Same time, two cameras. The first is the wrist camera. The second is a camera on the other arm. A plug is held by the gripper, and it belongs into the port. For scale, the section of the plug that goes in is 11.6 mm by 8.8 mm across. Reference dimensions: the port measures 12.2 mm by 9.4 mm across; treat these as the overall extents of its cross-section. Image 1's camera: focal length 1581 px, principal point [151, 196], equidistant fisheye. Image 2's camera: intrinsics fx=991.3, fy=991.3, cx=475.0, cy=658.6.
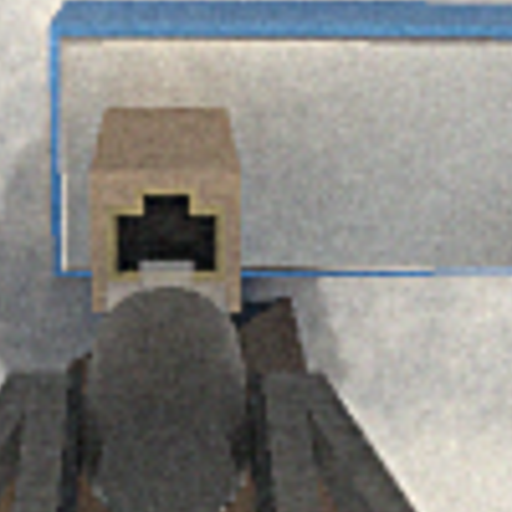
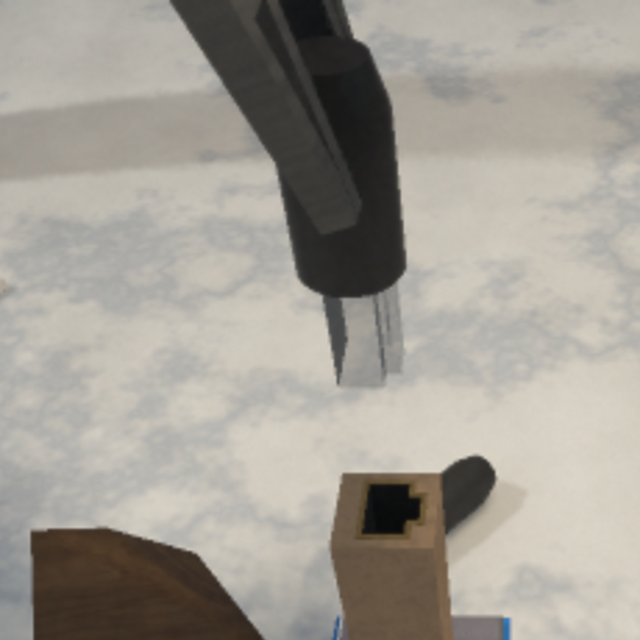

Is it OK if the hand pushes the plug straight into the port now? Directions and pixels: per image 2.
Yes. It's lined up and straight, so guide it straight in.
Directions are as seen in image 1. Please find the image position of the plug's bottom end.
[166, 314]
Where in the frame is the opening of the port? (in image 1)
[165, 243]
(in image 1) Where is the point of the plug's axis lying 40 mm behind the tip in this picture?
[166, 465]
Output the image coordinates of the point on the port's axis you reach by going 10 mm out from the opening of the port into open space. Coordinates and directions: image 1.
[165, 265]
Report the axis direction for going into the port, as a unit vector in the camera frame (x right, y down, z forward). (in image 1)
[0.01, -0.22, 0.98]
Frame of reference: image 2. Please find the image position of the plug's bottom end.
[365, 364]
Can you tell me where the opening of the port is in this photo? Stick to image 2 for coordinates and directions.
[386, 508]
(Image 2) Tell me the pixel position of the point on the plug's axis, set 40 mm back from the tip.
[323, 68]
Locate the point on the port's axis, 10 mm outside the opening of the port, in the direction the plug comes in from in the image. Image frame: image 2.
[380, 464]
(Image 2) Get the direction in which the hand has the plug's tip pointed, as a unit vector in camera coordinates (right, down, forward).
[0.03, 0.60, 0.80]
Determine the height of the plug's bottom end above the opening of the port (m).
0.029 m
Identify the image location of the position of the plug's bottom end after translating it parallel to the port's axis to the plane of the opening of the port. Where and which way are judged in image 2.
[386, 508]
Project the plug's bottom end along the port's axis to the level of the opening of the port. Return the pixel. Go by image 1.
[165, 243]
